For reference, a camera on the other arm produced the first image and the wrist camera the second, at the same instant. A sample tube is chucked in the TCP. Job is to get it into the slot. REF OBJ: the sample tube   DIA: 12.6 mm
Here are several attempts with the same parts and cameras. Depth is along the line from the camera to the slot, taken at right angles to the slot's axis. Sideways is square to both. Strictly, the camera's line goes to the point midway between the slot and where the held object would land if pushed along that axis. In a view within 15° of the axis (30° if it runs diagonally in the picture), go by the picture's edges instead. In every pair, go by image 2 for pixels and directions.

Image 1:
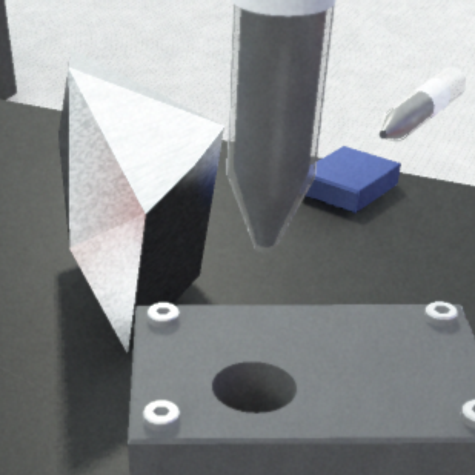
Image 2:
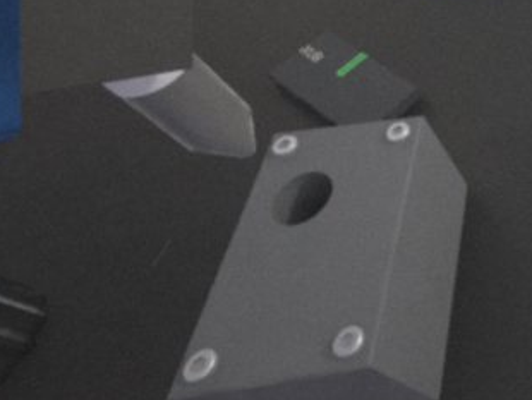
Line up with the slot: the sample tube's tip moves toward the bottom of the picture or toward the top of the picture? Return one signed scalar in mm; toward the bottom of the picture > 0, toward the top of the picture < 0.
0
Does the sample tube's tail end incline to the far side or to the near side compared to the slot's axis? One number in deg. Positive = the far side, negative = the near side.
0
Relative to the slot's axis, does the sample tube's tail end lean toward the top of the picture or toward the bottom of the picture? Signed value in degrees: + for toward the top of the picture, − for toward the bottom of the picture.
0
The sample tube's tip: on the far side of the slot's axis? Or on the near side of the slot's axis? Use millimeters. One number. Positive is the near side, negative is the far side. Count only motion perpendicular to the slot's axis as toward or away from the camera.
0
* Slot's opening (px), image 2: [302, 197]

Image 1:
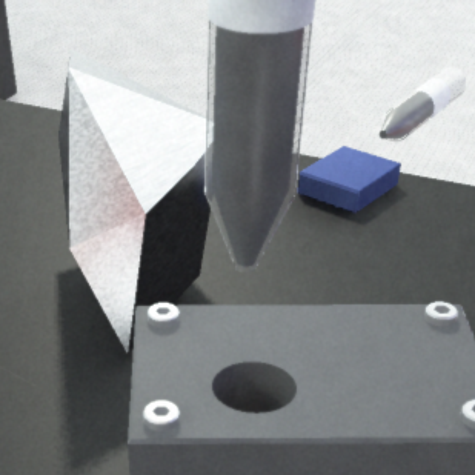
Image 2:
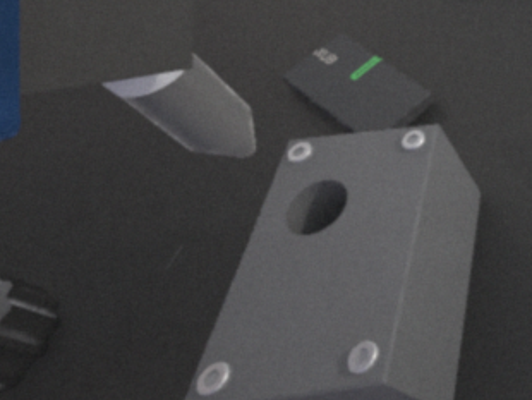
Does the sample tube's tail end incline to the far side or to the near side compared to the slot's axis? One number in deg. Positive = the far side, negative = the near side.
0
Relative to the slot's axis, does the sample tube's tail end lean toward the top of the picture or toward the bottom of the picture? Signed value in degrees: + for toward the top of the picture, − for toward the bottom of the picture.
0
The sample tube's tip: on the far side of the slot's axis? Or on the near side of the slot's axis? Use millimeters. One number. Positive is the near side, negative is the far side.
-6
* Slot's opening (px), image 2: [317, 206]

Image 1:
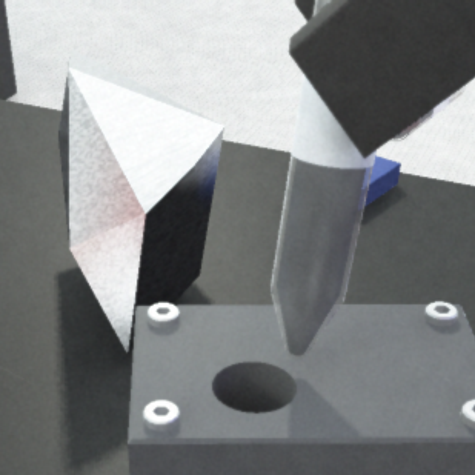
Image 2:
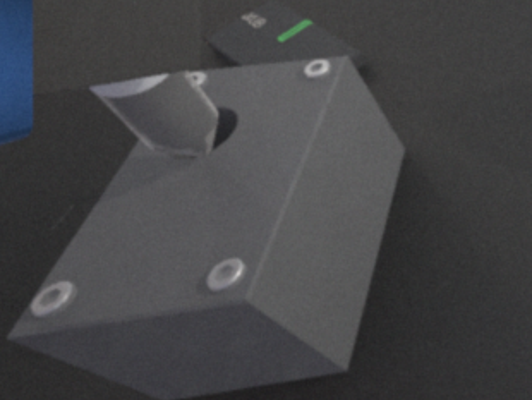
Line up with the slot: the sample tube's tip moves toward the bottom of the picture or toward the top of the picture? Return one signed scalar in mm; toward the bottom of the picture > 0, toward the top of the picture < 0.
-2
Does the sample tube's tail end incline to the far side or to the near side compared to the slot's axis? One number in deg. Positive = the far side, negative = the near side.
-11
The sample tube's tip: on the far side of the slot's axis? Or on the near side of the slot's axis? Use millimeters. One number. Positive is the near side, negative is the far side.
9
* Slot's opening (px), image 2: [202, 132]

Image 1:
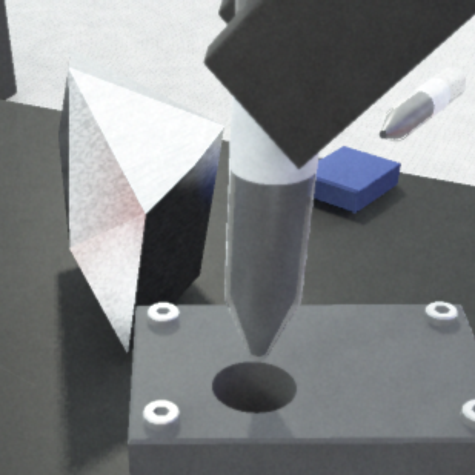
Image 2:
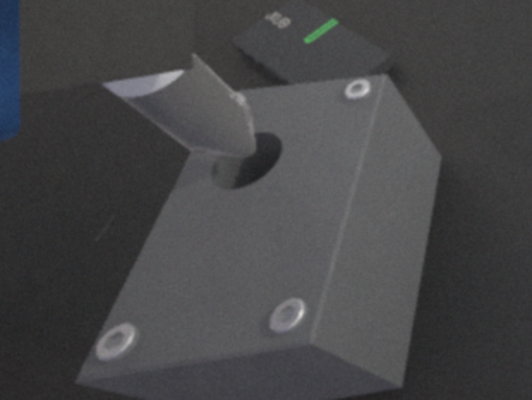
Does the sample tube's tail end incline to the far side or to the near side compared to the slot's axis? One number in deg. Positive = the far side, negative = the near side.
0
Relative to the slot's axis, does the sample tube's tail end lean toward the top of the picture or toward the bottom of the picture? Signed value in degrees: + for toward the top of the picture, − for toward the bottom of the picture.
0
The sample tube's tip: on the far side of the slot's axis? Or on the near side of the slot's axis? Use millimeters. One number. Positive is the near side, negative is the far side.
2
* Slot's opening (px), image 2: [247, 159]

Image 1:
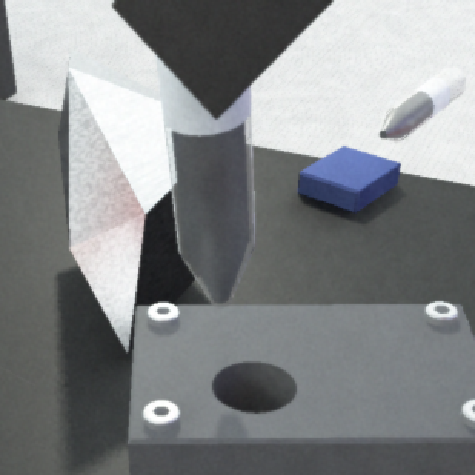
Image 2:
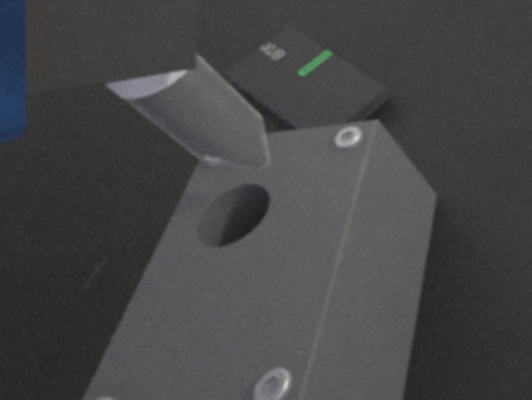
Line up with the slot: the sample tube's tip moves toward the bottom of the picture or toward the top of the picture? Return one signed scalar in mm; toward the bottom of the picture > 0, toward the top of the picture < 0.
10
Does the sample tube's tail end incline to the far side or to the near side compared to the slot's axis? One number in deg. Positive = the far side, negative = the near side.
8
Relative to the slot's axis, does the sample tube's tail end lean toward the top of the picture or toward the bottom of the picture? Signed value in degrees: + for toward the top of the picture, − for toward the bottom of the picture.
1
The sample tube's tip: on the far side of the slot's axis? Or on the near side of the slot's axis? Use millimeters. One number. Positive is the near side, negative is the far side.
4
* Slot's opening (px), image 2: [234, 214]
